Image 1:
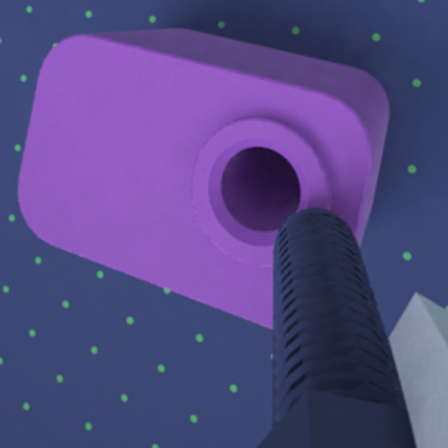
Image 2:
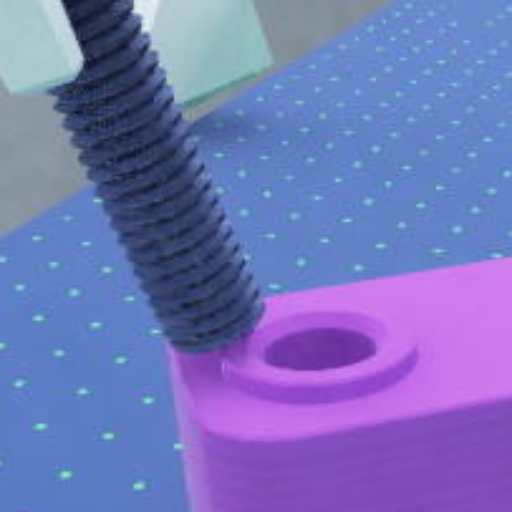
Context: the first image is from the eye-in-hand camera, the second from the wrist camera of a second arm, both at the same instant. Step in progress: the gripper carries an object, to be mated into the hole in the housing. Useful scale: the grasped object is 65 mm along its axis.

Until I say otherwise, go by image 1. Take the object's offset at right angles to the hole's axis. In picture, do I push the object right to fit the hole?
No

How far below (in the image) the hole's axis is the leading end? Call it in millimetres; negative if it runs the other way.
9

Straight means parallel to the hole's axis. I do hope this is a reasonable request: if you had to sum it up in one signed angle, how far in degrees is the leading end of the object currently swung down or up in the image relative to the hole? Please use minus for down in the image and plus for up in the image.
+3°

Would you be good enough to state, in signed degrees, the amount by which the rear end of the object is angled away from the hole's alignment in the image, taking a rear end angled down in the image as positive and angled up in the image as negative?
+3°

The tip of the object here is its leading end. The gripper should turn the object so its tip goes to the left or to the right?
So the tip goes to the right.
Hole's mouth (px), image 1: [257, 192]
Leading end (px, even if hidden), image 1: [315, 247]
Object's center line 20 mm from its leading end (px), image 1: [324, 312]
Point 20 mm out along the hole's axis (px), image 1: [219, 230]
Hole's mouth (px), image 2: [318, 339]
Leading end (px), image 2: [218, 326]
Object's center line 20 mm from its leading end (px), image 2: [163, 207]
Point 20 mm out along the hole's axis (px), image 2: [307, 209]
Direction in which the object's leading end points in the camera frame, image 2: [0.31, 0.80, 0.52]
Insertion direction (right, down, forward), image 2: [0.05, 0.88, 0.47]
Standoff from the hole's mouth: 2 mm
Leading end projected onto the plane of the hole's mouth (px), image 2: [219, 339]
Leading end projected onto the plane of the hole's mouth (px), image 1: [317, 243]
